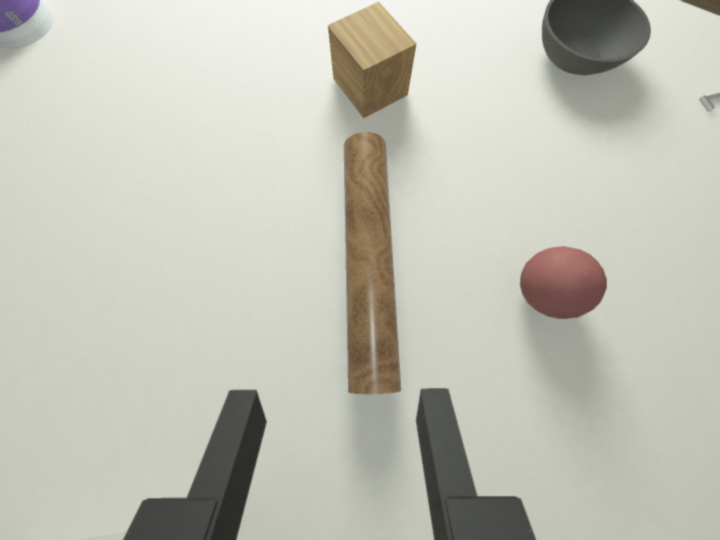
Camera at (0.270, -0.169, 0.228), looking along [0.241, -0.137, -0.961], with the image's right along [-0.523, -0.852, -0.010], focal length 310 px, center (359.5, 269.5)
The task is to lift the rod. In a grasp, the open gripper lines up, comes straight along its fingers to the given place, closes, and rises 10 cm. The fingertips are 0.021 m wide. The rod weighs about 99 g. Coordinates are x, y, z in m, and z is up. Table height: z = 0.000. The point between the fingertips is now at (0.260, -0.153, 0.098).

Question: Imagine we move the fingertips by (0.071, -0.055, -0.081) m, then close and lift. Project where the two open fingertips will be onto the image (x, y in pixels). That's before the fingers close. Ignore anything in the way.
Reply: (322, 253) and (405, 252)

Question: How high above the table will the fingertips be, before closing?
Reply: 0.017 m

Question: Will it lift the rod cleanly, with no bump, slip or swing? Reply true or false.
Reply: true
